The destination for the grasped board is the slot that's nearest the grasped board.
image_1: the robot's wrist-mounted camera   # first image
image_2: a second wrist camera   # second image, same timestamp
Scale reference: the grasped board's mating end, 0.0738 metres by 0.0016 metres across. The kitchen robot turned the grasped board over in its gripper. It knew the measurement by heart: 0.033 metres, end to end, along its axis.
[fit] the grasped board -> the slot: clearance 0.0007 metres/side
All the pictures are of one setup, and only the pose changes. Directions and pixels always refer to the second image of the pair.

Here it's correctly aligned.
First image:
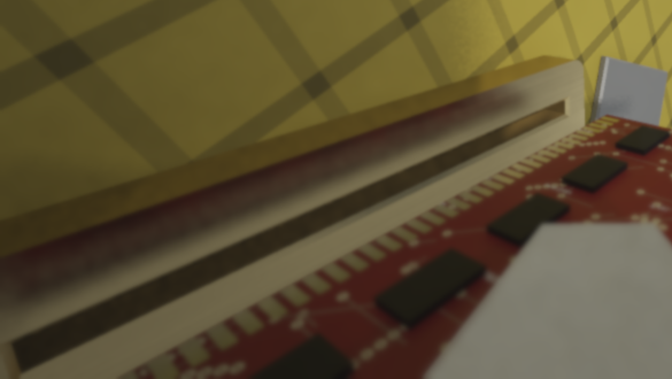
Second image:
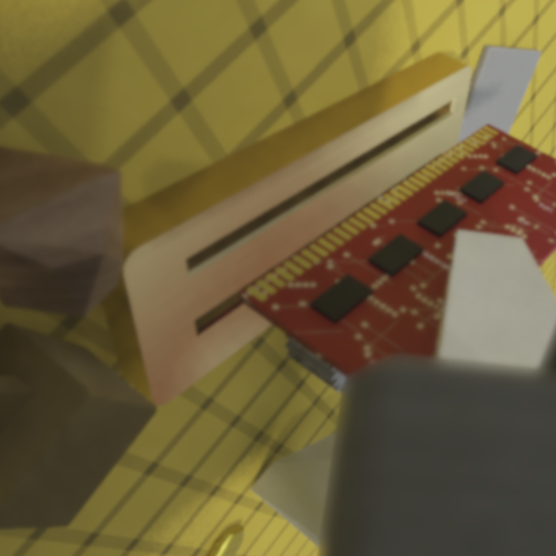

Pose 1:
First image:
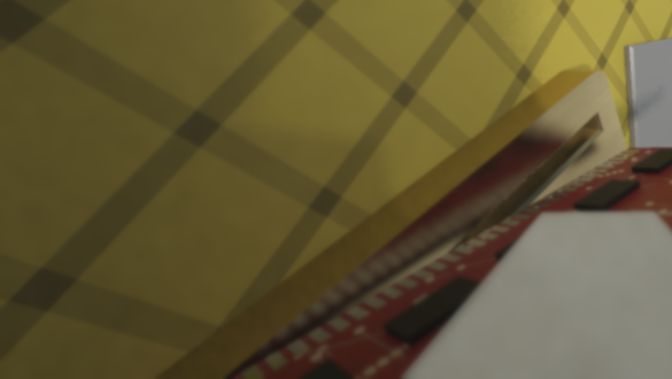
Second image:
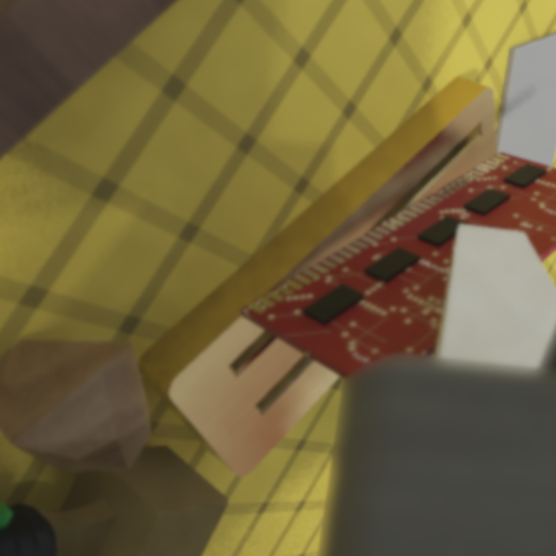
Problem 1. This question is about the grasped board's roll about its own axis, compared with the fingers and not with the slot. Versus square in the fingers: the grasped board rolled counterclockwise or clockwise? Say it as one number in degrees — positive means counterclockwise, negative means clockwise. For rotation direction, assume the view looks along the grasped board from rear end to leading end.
1
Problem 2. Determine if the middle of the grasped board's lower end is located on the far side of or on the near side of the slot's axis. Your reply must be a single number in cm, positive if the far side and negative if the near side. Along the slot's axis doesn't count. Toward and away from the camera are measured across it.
0.06
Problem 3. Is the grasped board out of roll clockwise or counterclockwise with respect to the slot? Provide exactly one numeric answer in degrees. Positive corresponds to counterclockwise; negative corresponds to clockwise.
-14
